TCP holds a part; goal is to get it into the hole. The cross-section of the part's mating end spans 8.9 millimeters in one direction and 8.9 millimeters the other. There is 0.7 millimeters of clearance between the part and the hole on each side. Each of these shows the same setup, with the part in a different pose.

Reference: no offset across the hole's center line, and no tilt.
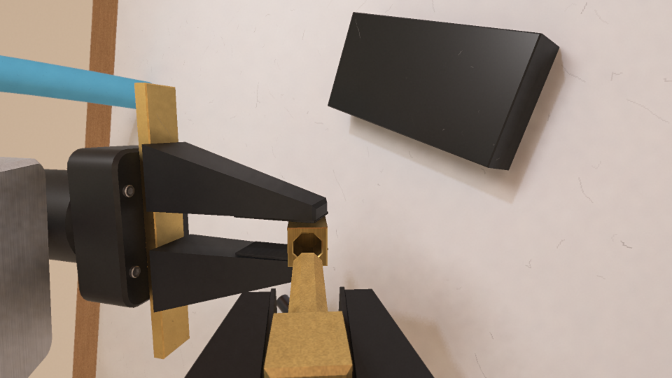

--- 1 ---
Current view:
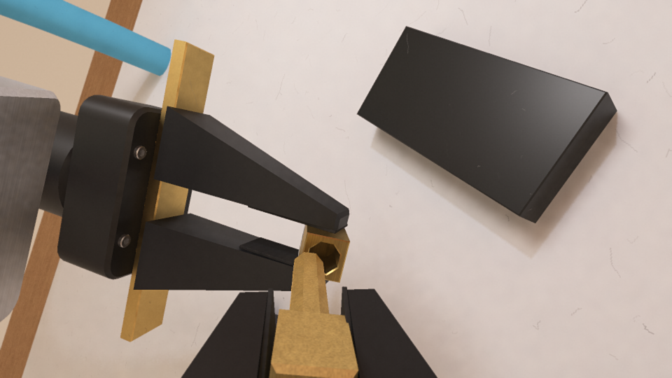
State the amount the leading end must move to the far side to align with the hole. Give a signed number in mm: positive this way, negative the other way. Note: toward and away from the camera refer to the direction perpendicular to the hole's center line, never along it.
0
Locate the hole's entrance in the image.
(323, 258)

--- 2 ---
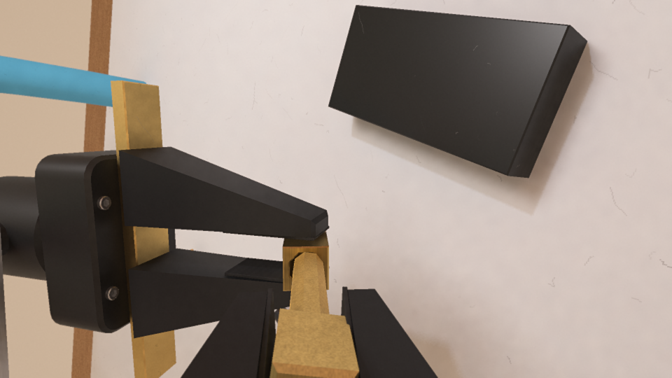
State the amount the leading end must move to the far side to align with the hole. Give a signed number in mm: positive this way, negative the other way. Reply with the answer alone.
1
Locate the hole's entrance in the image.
(305, 269)

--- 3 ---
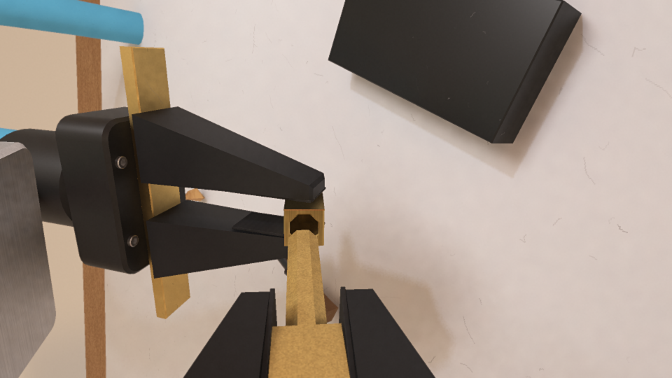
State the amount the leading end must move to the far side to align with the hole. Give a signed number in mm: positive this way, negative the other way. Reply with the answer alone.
5
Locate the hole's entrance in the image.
(304, 228)

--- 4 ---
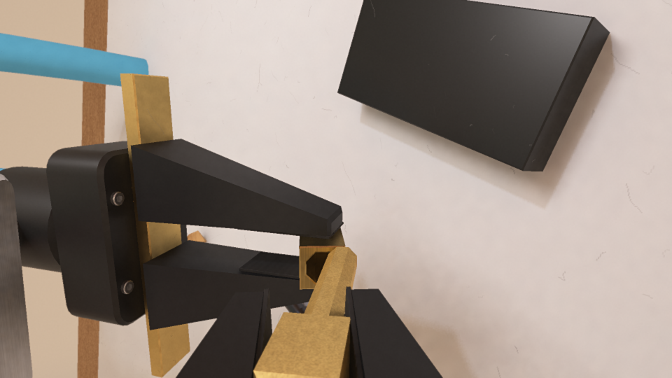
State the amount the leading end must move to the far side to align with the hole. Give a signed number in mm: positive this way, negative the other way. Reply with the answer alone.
2
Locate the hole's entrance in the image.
(322, 268)

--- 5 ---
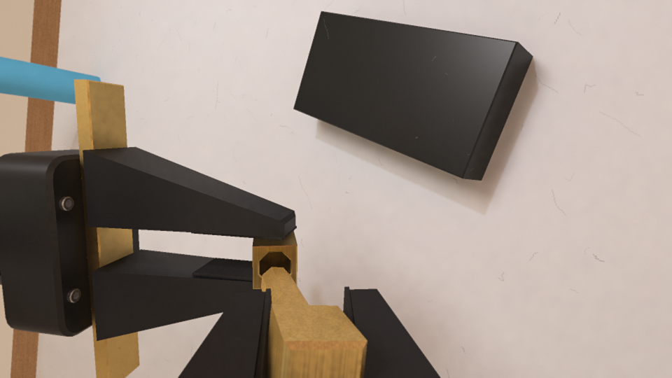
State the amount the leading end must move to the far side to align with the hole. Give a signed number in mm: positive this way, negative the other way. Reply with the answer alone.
-2
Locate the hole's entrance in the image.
(275, 267)

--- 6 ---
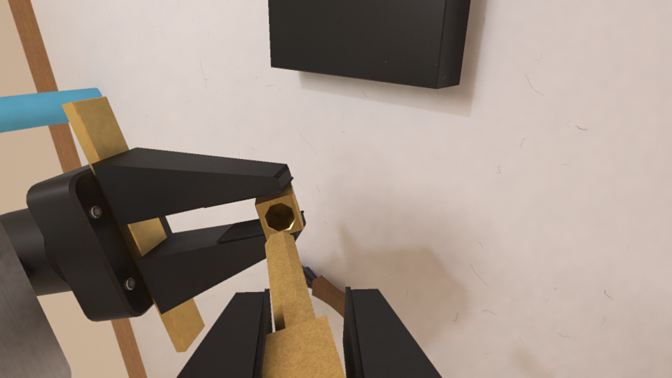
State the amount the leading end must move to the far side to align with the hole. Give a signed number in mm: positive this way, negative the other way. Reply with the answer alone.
0
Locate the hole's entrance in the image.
(279, 217)

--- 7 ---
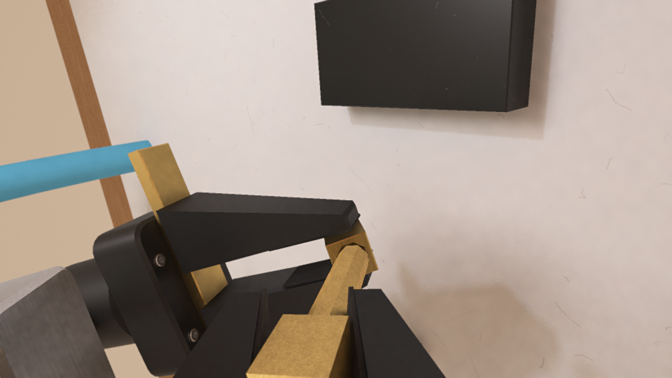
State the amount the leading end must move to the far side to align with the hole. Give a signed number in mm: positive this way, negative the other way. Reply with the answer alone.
4
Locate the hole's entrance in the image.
(352, 258)
